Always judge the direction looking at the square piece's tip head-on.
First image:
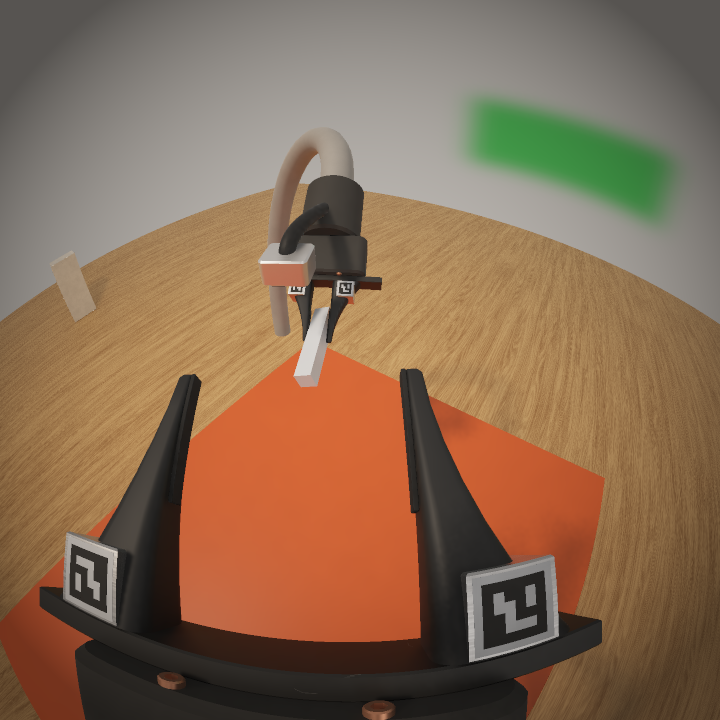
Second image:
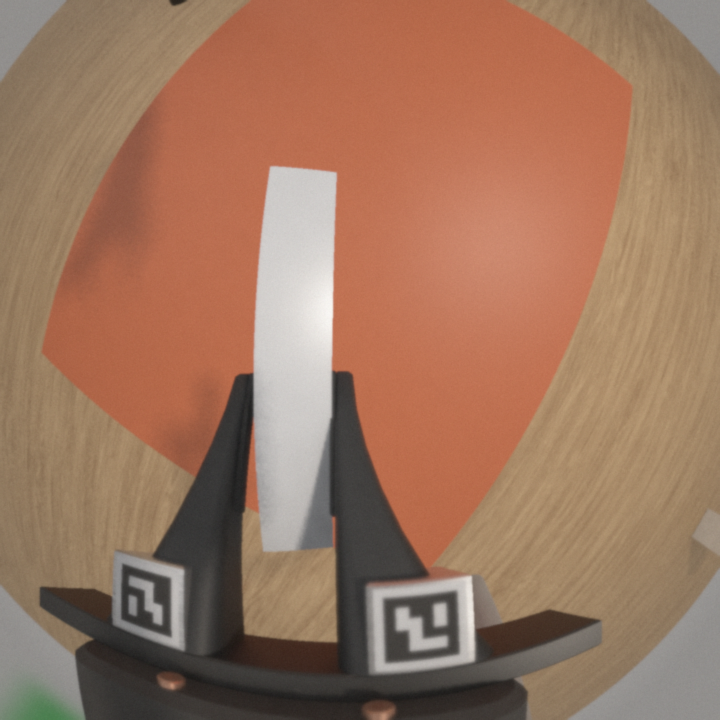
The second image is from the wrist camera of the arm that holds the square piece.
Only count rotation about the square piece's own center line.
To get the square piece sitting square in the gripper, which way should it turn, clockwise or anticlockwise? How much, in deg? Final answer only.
Clockwise, 15.9°
